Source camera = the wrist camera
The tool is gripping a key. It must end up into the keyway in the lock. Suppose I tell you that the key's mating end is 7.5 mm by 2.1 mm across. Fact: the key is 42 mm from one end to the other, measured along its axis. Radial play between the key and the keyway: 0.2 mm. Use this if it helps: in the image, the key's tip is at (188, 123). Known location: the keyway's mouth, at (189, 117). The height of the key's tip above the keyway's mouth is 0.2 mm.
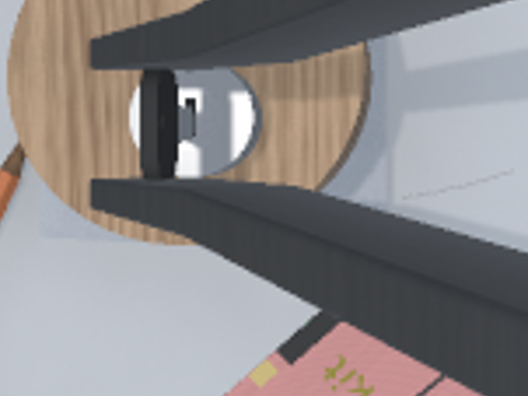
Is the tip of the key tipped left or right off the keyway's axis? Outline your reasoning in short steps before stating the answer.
Tip at (188, 123)
30 mm back along its center line: (161, 123)
If it were straight, that would be at (156, 119)
The difference has a component of 4.9 px right
At about 5.54 px/mm, that's 4.9 / 5.54 = 0.9 mm
Its rear end leans asin(0.9 / 30) = 2° that way, so its tip points left
=> left
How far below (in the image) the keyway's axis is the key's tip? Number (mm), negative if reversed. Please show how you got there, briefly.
Tip at (188, 123), keyway at (189, 117)
Gap along the axis ≈ 0.2 mm
Pushed straight in, it lands at (189, 123)
Its miss has a component of 6.7 px toward the bottom of the picture
Scale that way ≈ 4.74 px/mm
Offset = 6.7 / 4.74 = 1.4 mm
=> +1.4
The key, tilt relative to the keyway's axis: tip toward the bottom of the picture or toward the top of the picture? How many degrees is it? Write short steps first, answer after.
Tip at (188, 123)
30 mm back along its center line: (161, 123)
If it were straight, that would be at (156, 119)
The difference has a component of 4.9 px toward the bottom of the picture
At about 5.43 px/mm, that's 4.9 / 5.43 = 0.9 mm
Its rear end leans asin(0.9 / 30) = 2° that way, so its tip points toward the top of the picture
=> up, 2°
